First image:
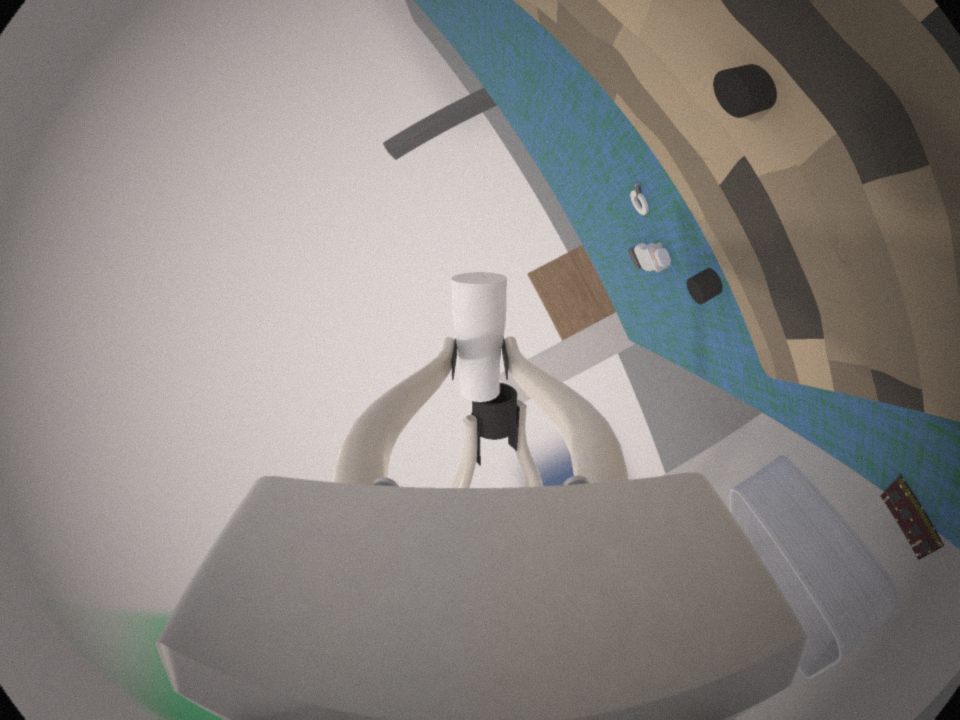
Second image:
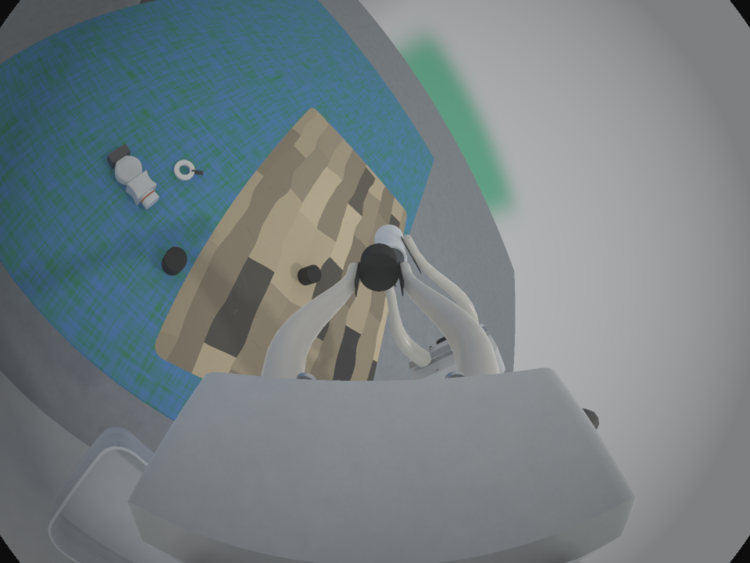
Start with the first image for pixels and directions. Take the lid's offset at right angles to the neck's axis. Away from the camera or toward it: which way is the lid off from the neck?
away

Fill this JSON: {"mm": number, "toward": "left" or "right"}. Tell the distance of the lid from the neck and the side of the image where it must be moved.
{"mm": 8, "toward": "left"}

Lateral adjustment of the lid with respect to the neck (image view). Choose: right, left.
Left
